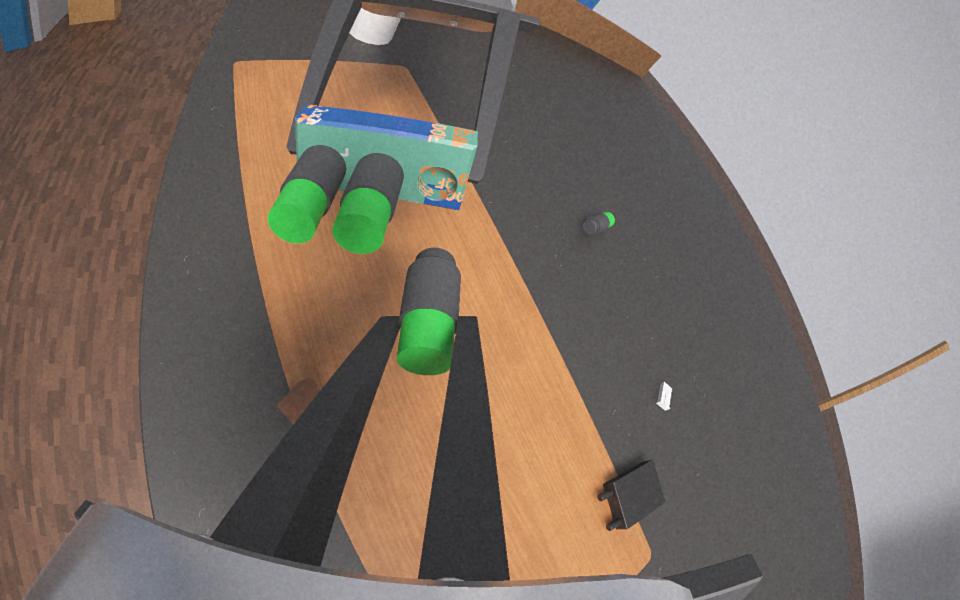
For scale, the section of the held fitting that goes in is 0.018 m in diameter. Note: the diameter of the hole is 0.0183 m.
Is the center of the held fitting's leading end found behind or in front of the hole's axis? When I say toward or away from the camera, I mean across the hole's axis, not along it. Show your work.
Tip at (435, 261), hole at (437, 184)
Gap along the axis ≈ 30.0 mm
Pushed straight in, it lands at (440, 218)
Its miss has a component of 33.4 px away from the viewer
Scale that way ≈ 1.66 px/mm
Offset = 33.4 / 1.66 = 20.1 mm
Answer: behind
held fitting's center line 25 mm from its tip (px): (430, 306)
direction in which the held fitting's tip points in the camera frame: [0.01, -0.77, 0.64]
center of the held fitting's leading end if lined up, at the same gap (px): (430, 225)
